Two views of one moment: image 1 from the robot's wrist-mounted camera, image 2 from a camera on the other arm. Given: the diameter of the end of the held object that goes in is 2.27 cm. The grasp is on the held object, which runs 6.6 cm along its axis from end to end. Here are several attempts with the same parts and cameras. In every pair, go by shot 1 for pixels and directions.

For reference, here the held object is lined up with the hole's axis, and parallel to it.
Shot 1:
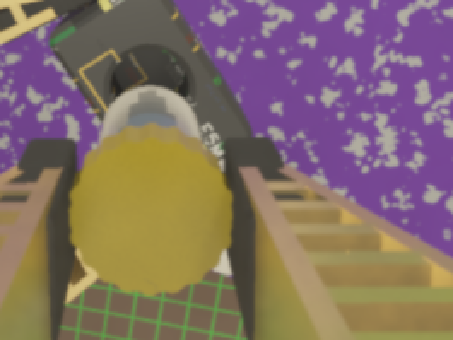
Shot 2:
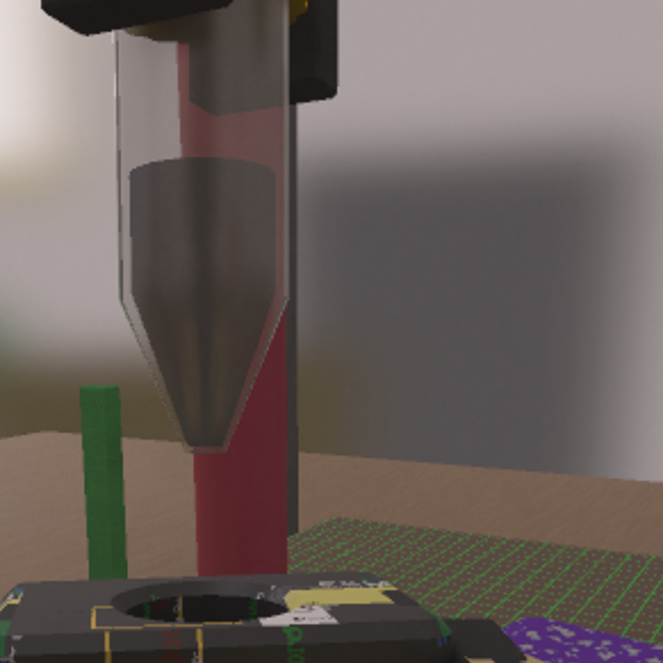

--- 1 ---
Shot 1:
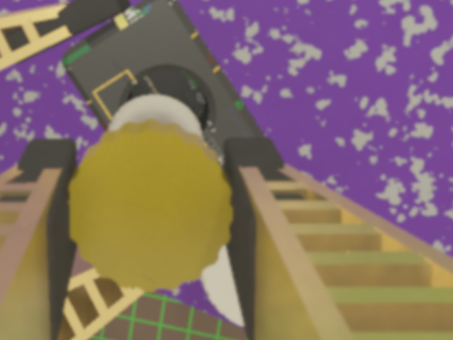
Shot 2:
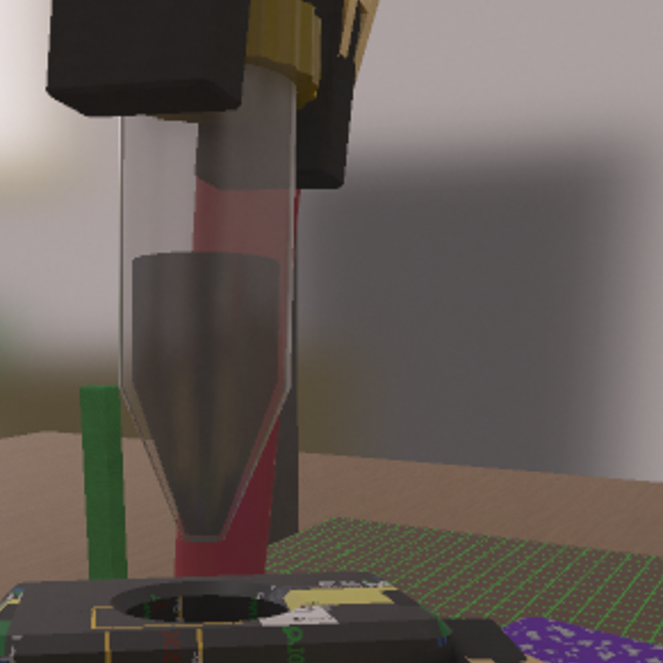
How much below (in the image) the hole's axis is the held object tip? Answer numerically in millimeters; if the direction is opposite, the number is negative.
1

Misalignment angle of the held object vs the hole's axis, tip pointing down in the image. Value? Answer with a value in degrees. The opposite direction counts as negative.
-1

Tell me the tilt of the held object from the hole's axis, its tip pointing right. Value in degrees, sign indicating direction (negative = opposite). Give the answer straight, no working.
-1
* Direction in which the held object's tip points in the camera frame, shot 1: [0.06, -0.11, 0.99]

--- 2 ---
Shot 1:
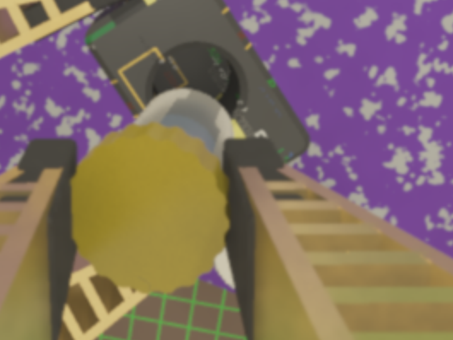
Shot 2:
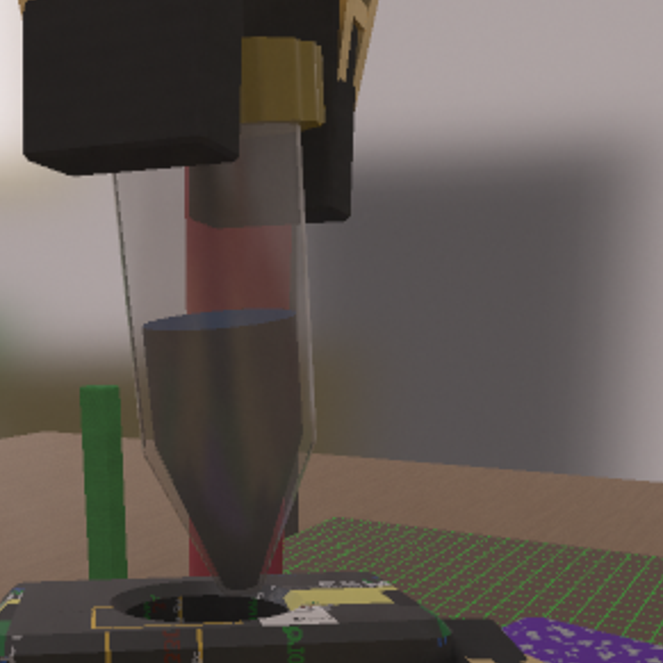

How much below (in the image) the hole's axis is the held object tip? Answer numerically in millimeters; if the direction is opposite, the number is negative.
5

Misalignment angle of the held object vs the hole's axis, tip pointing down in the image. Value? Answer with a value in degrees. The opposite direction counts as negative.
-1

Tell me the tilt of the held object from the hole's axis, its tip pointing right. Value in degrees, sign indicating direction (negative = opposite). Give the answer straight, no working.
12
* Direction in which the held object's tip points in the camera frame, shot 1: [0.23, -0.16, 0.96]

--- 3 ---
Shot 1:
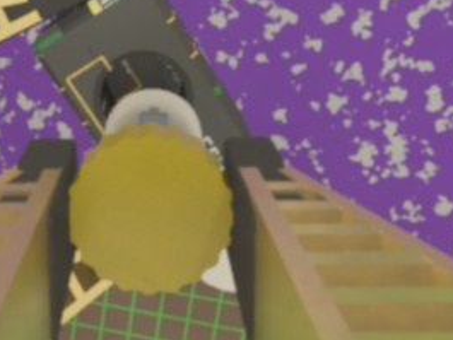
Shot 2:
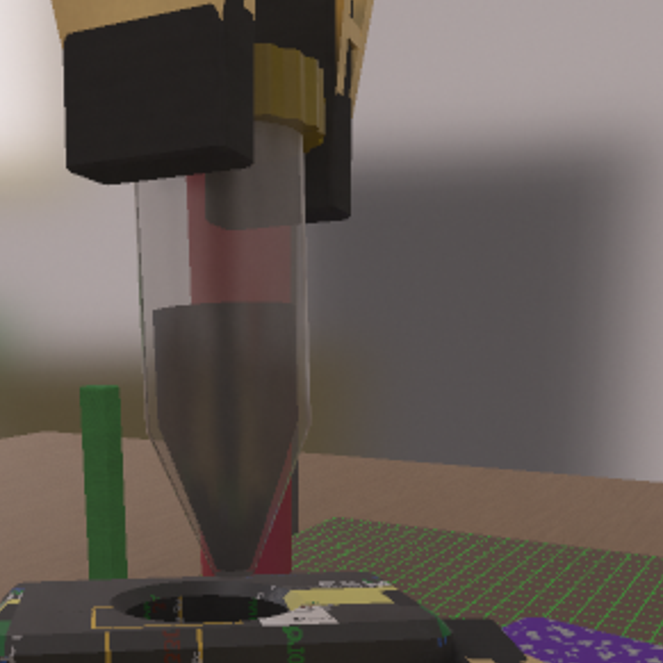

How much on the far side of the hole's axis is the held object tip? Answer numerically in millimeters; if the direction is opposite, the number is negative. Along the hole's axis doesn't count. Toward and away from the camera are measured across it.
3

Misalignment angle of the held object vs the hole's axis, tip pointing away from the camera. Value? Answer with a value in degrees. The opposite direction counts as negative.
1

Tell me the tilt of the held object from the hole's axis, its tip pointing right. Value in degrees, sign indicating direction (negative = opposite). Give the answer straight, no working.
1
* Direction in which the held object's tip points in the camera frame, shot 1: [0.04, -0.15, 0.99]

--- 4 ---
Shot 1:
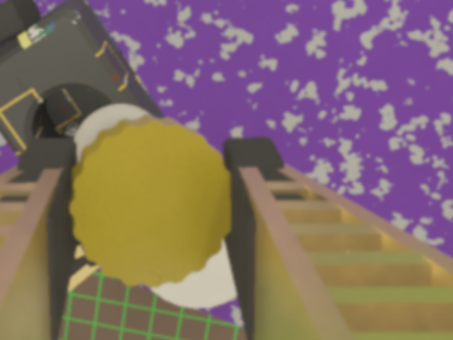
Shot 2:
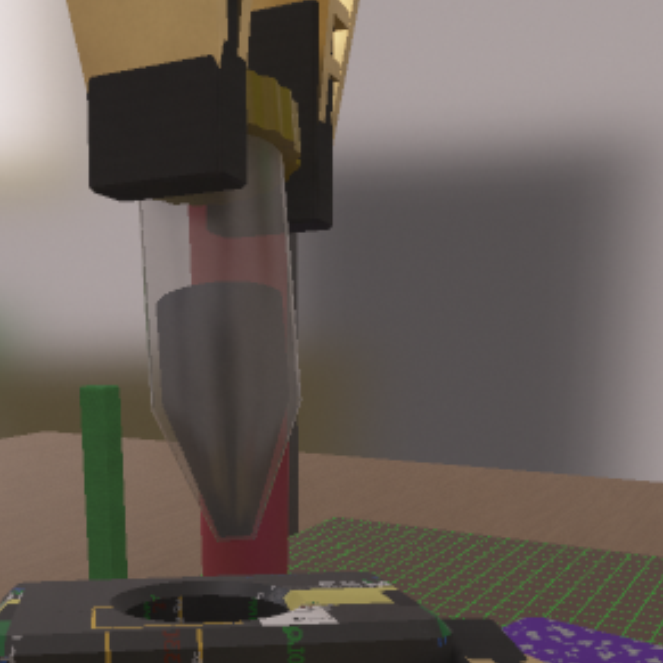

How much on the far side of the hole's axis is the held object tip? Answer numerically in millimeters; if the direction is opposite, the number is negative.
-3

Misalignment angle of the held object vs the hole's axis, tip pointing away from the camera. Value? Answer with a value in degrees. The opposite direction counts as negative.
10

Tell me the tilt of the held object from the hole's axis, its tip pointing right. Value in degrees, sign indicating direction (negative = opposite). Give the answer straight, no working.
-7
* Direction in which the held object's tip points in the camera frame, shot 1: [-0.14, -0.03, 0.99]

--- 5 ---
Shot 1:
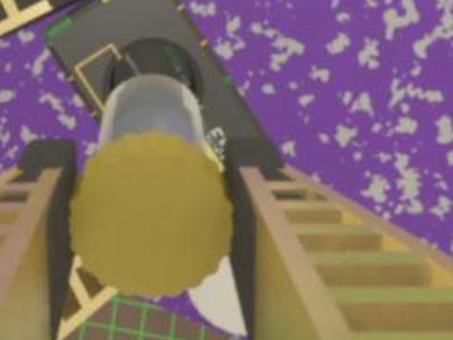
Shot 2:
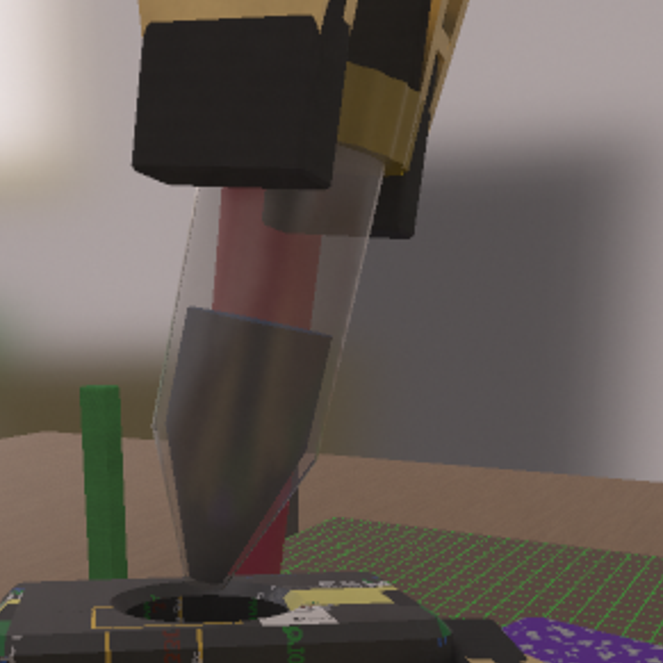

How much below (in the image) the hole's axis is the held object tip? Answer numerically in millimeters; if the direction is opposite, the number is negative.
0

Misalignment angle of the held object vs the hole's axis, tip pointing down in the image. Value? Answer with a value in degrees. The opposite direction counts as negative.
-14

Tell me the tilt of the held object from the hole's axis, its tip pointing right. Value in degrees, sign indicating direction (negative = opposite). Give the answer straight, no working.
1
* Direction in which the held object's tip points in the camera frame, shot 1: [0.04, -0.28, 0.96]
